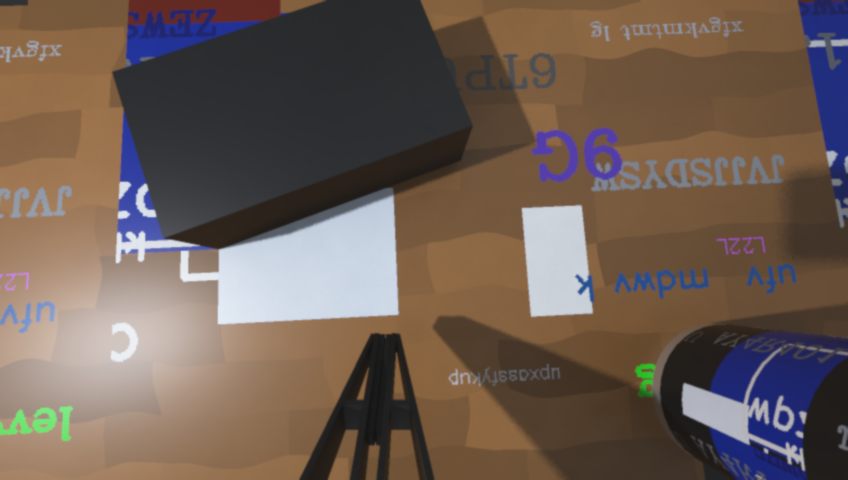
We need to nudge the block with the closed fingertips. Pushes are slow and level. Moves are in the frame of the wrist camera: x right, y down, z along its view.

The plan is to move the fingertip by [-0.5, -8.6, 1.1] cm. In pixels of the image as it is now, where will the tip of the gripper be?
[376, 89]

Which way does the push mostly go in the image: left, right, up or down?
up

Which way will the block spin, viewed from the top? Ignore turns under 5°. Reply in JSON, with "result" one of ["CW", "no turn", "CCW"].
{"result": "CCW"}

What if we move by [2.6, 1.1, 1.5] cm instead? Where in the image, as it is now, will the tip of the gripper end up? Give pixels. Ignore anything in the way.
[462, 357]

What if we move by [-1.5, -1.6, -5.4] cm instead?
[277, 325]
